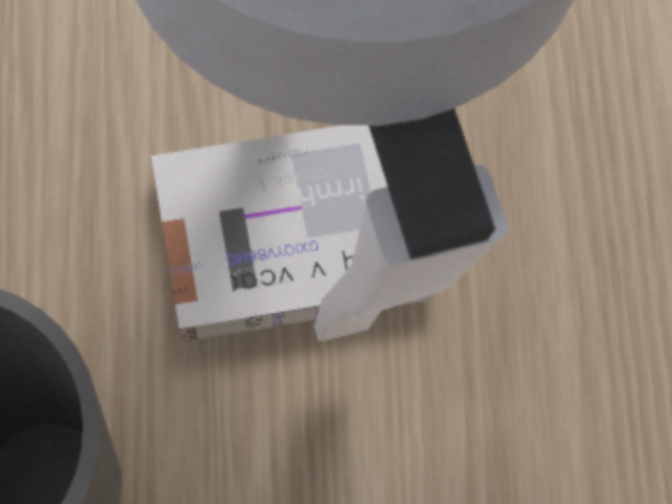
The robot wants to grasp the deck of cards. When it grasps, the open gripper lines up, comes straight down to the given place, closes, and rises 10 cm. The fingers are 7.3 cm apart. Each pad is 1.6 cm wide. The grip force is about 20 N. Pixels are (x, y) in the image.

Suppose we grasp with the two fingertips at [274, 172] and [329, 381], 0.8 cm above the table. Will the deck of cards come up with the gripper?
No.
